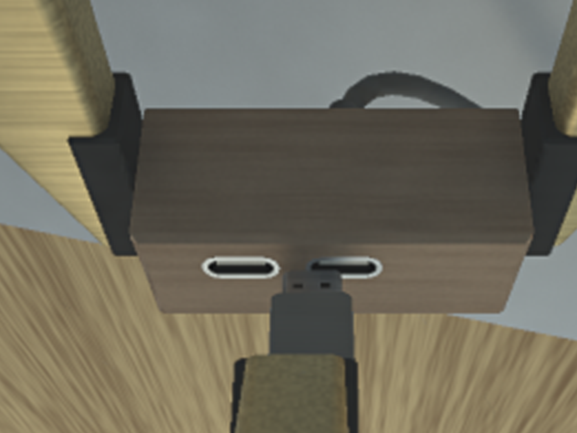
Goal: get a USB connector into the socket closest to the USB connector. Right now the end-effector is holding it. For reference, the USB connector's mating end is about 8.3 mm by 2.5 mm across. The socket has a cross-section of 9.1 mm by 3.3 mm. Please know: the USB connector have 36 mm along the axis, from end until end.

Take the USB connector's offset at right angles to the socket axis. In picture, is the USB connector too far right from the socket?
No

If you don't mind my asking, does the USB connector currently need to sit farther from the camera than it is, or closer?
closer

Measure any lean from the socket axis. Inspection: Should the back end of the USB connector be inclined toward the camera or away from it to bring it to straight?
The back end should be inclined 15° away from the camera.

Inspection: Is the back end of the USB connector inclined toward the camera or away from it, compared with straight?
The back end is inclined 15° toward the camera.

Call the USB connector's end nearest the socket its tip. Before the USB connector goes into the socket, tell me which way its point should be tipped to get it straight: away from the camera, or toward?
Toward
